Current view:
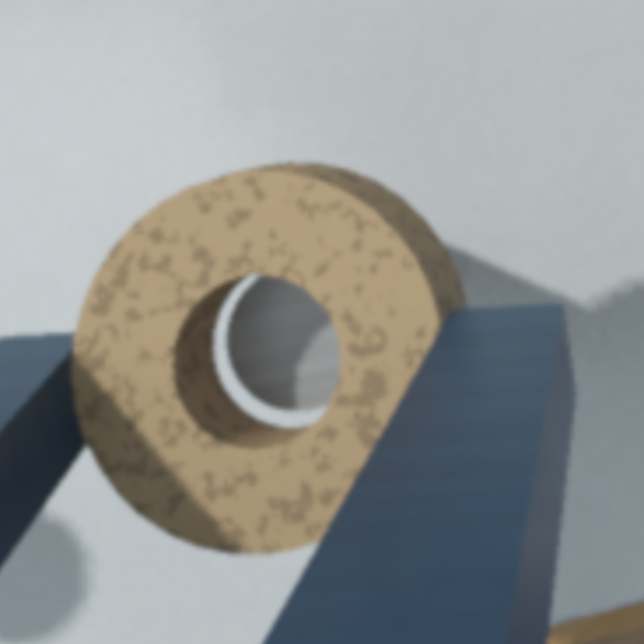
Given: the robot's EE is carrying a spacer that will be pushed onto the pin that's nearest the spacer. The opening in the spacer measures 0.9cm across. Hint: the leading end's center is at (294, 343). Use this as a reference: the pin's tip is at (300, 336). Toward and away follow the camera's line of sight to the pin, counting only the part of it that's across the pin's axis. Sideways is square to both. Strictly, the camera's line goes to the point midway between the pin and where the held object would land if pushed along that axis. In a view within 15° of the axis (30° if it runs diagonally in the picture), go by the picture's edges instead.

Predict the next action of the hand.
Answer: Swing the spacer's back end 6 deg to the near side, pivoting on its leading end. Then guide it straight on.
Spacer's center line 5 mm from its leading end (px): (259, 360)
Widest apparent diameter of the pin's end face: 154 px
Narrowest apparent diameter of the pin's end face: 145 px
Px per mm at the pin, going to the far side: 18.7
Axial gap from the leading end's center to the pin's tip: 0.12 cm
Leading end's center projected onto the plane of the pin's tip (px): (300, 340)
